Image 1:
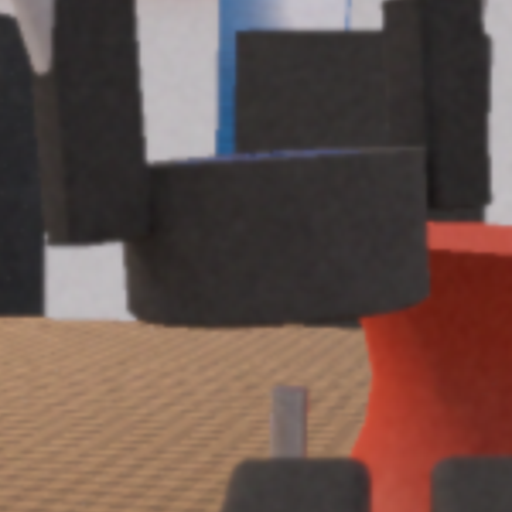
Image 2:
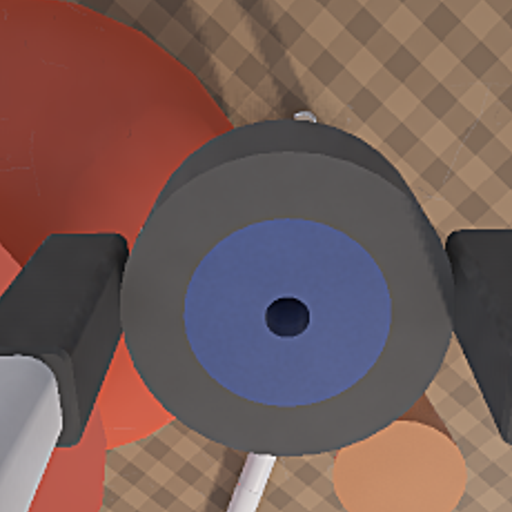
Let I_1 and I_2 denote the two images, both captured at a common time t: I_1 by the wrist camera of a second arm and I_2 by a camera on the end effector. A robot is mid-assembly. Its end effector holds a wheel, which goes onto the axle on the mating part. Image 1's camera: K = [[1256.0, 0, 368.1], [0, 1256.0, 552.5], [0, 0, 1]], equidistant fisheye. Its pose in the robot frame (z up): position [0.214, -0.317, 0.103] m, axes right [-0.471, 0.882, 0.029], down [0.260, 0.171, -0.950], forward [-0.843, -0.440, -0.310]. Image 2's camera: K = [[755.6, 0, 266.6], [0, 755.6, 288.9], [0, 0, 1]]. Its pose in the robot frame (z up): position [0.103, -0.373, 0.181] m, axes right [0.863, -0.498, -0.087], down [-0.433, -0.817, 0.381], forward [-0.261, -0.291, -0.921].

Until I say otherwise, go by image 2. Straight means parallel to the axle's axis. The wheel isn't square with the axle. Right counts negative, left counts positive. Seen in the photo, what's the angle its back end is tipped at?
-4°

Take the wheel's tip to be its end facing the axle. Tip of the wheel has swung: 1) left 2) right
1

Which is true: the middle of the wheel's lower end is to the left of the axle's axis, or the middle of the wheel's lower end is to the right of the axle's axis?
right

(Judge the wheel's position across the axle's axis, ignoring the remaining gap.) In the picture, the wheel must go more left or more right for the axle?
More left
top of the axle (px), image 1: (289, 389)
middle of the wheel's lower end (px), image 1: (278, 304)
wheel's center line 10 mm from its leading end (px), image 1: (274, 225)
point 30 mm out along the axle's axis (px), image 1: (294, 154)
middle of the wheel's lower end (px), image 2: (285, 258)
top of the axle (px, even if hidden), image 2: (279, 231)
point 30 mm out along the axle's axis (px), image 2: (260, 313)
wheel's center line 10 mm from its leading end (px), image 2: (286, 286)
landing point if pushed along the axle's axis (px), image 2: (290, 233)
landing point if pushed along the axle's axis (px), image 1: (277, 389)
